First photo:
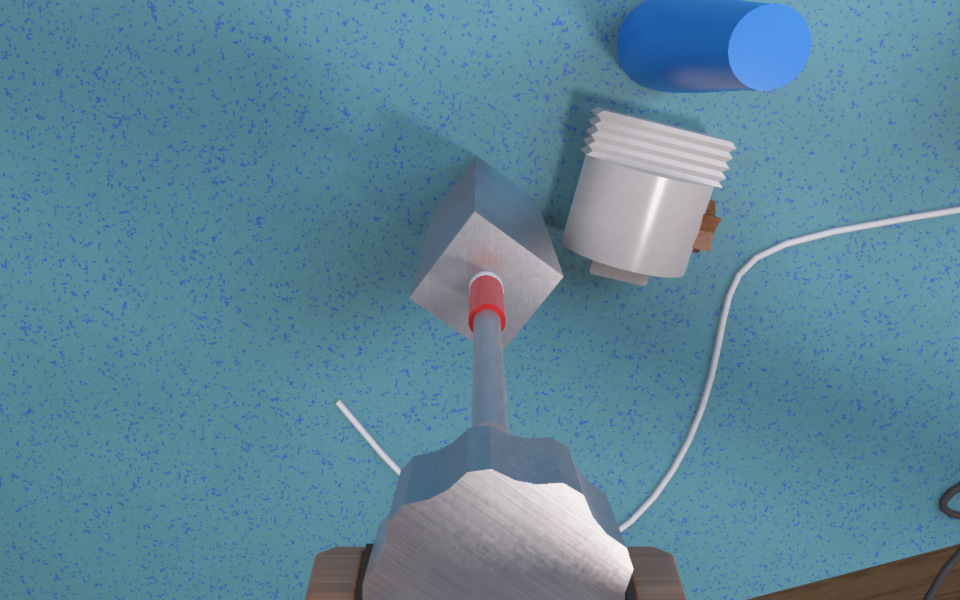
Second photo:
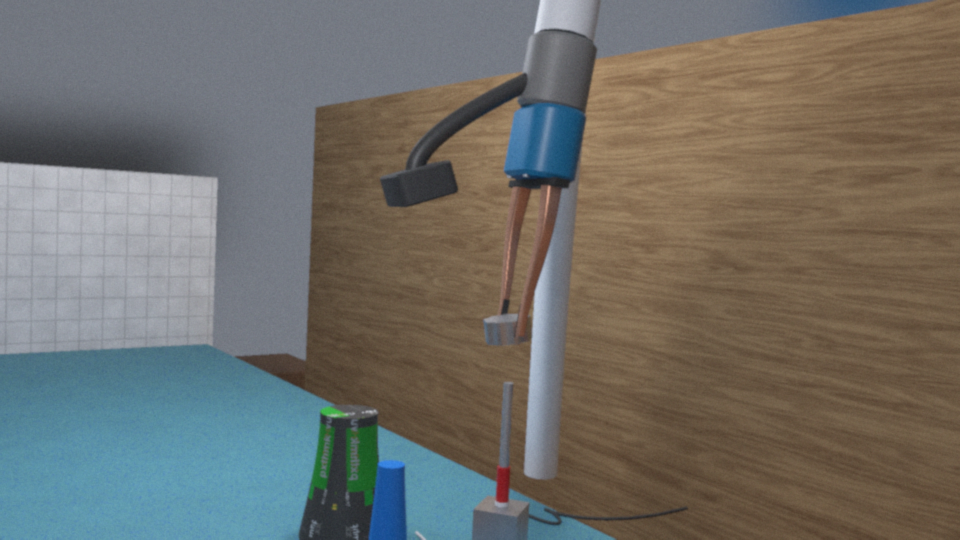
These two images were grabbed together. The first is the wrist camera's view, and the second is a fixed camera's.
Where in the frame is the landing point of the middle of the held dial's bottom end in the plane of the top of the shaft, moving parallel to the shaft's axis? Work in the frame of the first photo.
(492, 432)

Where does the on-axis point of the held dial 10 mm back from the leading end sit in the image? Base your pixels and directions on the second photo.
(507, 327)

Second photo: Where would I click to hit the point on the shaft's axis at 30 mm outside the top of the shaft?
(510, 343)

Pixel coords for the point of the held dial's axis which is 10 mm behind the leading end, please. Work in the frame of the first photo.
(497, 570)

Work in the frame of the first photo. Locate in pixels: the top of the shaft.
(490, 439)

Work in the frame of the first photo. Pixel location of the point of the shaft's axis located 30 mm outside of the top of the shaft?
(492, 534)

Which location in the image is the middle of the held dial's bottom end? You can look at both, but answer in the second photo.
(509, 340)

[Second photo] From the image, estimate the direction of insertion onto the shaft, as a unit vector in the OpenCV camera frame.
[-0.05, 1.00, 0.07]

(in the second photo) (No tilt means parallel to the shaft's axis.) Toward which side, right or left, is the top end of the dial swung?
left

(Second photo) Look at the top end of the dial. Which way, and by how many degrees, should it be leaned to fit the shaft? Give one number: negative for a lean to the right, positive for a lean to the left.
-9°

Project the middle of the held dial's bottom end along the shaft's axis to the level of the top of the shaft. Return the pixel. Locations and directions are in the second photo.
(506, 382)

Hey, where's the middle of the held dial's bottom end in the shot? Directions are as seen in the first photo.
(496, 536)

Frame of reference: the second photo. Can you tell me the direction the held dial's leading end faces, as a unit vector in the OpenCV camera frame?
[0.10, 0.99, 0.11]

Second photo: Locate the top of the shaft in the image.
(508, 382)

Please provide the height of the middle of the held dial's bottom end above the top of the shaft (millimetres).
32.3

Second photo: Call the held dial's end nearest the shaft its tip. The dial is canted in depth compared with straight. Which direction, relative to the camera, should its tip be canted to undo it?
Toward the camera

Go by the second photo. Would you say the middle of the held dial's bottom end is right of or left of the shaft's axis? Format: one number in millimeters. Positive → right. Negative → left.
-1.4

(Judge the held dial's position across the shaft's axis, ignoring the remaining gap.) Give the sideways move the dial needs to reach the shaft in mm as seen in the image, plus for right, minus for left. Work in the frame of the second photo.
+1.4 mm
